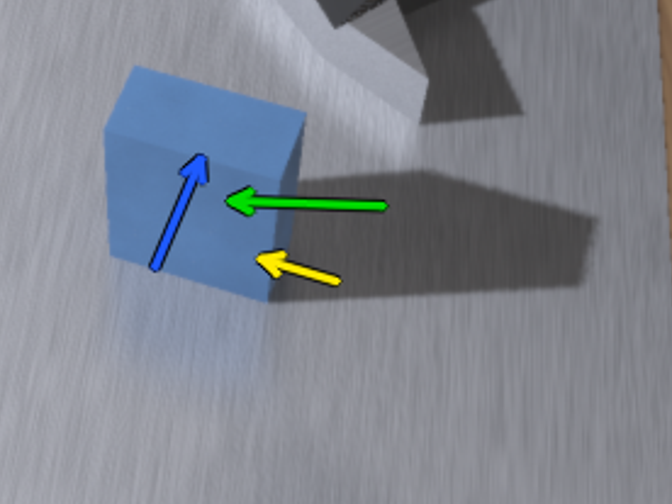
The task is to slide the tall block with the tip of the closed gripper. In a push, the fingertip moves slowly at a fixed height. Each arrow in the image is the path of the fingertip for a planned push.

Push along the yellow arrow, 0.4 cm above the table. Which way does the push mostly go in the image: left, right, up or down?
left

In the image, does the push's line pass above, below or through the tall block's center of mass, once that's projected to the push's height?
Through it

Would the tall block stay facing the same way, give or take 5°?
Yes.
